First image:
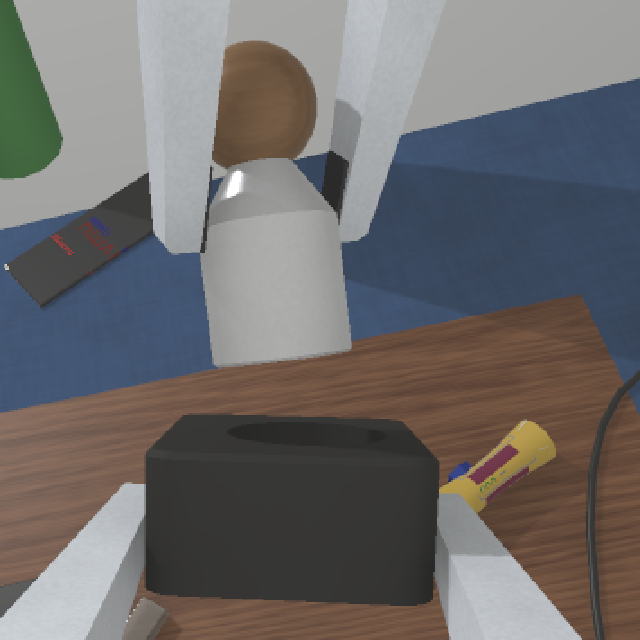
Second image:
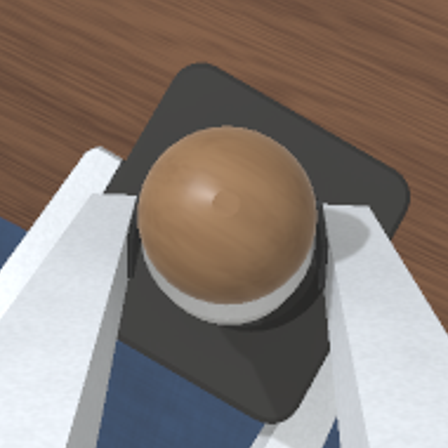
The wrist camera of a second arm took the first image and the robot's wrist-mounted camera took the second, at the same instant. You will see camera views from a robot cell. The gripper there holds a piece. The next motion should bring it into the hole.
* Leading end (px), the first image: [282, 358]
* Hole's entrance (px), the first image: [305, 433]
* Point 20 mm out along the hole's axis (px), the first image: [309, 321]
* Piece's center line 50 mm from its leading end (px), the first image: [248, 67]
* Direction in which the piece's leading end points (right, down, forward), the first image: [0.12, 0.99, 0.09]
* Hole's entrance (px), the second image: [250, 247]
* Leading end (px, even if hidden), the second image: [228, 247]
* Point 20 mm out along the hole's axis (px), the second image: [266, 247]
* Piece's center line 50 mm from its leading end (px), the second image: [226, 207]
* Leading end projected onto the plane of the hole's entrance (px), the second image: [220, 247]
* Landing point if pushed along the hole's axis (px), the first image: [280, 434]
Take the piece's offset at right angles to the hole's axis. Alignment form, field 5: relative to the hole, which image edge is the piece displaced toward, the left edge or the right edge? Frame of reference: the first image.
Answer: Left edge
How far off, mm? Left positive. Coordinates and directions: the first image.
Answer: 5 mm
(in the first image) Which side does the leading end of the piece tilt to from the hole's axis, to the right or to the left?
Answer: Right
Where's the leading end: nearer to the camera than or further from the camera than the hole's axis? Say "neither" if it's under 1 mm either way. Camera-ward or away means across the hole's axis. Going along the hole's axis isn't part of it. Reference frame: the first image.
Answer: Nearer
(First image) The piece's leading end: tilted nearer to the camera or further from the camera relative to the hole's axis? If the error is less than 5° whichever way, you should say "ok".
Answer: ok
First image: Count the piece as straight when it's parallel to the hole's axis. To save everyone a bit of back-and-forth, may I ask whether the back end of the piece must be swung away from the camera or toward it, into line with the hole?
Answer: Toward
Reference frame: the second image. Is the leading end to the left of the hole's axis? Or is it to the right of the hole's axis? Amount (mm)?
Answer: Left, 5 mm
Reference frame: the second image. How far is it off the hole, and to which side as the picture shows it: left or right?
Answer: 5 mm to the left
